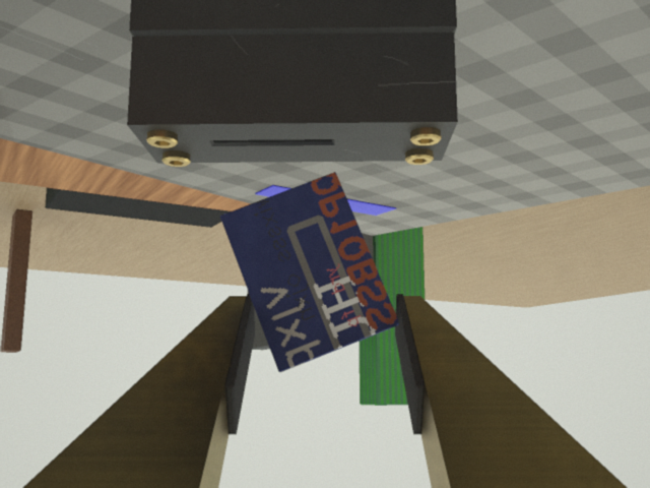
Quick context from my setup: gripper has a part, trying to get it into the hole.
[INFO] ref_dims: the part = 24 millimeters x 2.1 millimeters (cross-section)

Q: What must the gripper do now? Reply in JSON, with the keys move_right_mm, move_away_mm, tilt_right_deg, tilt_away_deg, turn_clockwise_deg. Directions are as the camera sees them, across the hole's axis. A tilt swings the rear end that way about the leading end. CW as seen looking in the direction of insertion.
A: {"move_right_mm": -1.3, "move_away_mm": 5.1, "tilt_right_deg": -22, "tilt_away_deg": 4, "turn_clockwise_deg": -1}
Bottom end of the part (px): [278, 194]
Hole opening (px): [272, 142]
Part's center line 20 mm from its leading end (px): [316, 289]
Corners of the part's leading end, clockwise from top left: [219, 215], [335, 171], [335, 174], [221, 218]
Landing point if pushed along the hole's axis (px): [279, 134]
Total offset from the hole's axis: 0.52 cm
